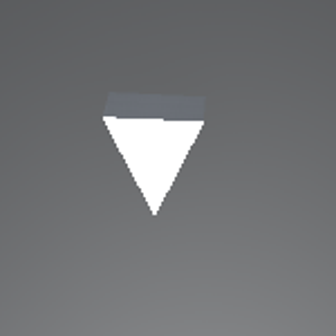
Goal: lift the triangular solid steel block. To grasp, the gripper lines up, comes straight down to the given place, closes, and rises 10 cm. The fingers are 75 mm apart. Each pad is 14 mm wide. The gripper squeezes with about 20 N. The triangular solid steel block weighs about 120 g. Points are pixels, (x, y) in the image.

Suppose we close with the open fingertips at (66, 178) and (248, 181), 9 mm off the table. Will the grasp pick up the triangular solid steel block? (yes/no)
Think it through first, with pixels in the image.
Way in: clear.
The fingers overlap it by 8 mm from their tips.
Width at the pads: 15 mm
Once gripped, the pads press on it about 20° from head-on.
Weight: about 120 g
Center of mass: (155, 140), 20 mm horizontally from the middle of where it's gripped
The pads can hold that.
Answer: yes
